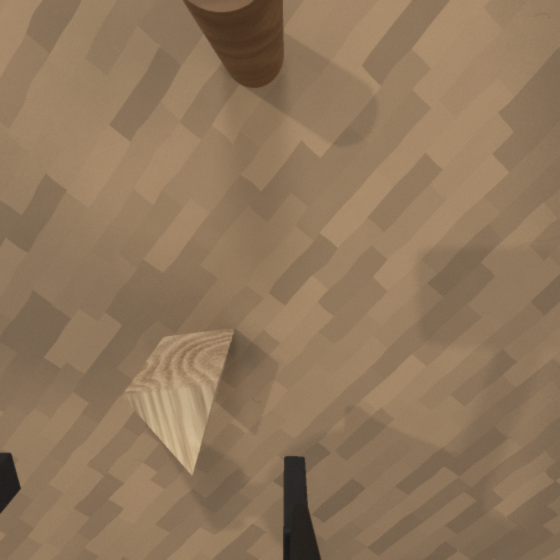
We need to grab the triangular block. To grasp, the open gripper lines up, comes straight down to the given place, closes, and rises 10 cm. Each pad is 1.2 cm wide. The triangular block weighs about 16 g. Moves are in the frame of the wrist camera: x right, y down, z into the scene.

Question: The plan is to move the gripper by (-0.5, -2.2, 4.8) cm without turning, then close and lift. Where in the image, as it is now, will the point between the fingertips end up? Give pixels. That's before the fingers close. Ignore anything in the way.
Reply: (175, 367)

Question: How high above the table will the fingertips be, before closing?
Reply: 0.7 cm

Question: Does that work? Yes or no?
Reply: Yes

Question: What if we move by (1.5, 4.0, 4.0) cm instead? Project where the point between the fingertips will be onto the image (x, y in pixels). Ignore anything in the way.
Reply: (218, 515)

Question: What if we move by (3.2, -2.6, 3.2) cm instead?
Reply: (258, 366)
